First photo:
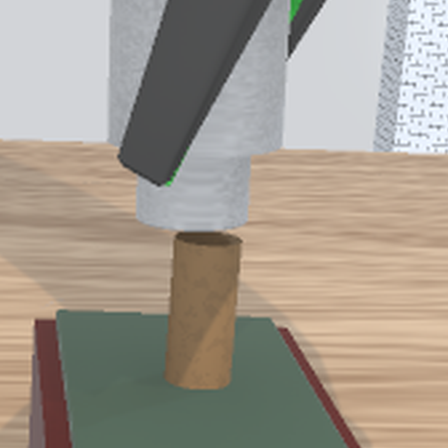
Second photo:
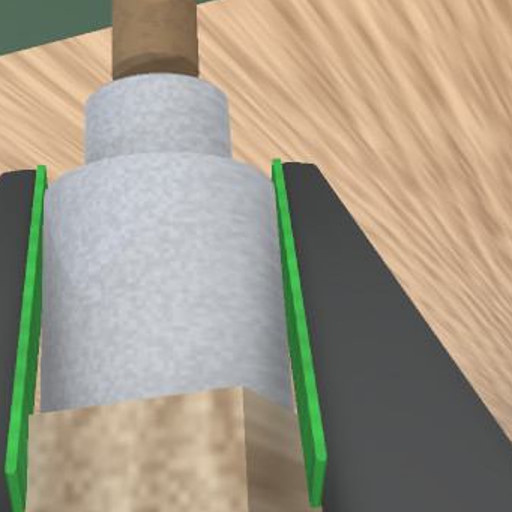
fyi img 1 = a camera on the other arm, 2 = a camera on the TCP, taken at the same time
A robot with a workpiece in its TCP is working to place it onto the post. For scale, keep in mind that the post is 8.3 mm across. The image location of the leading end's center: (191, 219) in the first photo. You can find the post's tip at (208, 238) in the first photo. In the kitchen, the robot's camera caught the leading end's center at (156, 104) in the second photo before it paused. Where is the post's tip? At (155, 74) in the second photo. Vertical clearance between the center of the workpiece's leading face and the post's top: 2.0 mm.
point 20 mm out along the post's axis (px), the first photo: (220, 73)
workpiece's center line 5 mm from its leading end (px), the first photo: (193, 179)
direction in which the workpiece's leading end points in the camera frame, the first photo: [-0.02, 0.95, 0.30]
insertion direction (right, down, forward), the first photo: [-0.06, 0.95, 0.30]
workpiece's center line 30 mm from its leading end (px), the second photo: (168, 428)
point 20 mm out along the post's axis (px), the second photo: (160, 277)
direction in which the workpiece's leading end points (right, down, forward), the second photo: [-0.05, -0.89, 0.46]
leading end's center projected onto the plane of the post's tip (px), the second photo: (156, 86)
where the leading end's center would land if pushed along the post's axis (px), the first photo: (190, 236)
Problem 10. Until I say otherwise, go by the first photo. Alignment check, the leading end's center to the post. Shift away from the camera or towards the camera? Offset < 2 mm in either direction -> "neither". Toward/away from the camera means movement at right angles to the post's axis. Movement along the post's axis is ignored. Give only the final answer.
neither
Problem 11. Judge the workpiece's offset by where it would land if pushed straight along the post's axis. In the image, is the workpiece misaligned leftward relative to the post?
Yes
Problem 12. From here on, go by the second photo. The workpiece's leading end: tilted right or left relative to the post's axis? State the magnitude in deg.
left, 1°
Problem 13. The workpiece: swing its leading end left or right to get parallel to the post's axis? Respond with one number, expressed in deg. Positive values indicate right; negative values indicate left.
1
